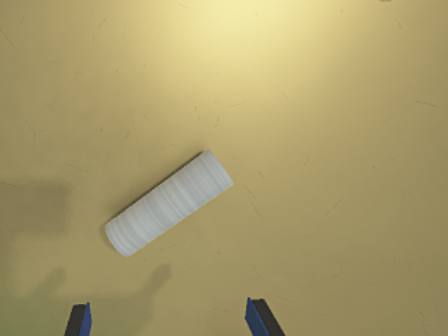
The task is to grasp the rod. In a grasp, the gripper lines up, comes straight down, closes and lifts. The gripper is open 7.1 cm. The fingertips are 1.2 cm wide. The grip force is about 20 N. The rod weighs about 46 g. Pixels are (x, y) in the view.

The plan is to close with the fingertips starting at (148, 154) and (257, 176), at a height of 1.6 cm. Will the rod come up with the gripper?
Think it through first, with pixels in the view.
Way in: clear.
The fingers overlap it by 1.2 cm from their tips.
They meet a corner or a slope.
That's too steep for friction to hold.
Answer: No.
